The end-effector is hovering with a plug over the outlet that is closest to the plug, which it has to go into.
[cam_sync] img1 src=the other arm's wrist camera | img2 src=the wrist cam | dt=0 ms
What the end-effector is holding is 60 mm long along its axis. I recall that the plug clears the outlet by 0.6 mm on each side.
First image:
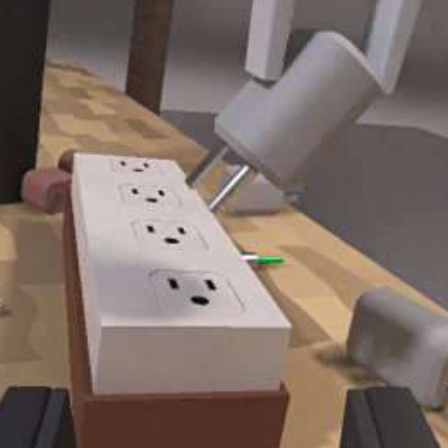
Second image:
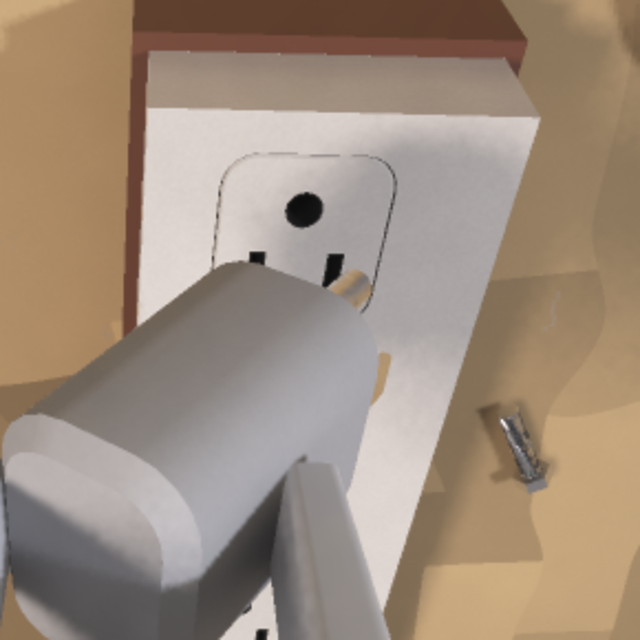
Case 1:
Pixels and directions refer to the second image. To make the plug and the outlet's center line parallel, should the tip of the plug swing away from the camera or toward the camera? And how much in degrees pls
13° toward
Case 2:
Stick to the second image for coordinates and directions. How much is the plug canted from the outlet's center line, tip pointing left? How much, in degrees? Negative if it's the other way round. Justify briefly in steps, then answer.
Tip at [348, 323]
50 mm back along its center line: [135, 523]
If it were straight, that would be at [410, 593]
The difference has a component of 254.3 px left
At about 9.46 px/mm, that's 254.3 / 9.46 = 26.9 mm
Its back end leans asin(26.9 / 50) = 33° that way, so its tip points right
=> -33
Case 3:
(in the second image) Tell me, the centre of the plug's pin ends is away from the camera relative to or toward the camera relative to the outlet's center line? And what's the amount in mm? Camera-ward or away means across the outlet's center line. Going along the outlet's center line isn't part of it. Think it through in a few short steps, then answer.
The second image: tip at [348, 323], outlet at [298, 244]
The first image: tip at [206, 204], outlet at [195, 291]
Let g be the gap along the axis, d the offset away from the second image's camera, and s the offset to the right in the second image
s ≈ 4.8 mm
In the second image it looks 11.7 mm out along the axis: 0.5 g + 0.87 d - 0.02 s = 11.7
In the first image it looks 25.8 mm out along the axis: 0.89 g + 0.36 d - 0.27 s = 25.8
Solving: g = 32.5 mm, d = -5.1 mm
=> 5.1 mm toward
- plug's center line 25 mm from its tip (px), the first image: [262, 142]
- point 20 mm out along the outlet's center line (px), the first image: [204, 234]
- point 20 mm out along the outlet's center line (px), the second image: [311, 312]
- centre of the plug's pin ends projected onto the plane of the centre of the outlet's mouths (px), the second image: [322, 209]
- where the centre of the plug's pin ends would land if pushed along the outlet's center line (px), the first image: [191, 300]
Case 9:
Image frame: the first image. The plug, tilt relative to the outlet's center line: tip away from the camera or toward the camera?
toward
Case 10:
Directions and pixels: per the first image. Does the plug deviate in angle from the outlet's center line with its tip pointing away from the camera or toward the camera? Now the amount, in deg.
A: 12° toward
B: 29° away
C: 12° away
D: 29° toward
A
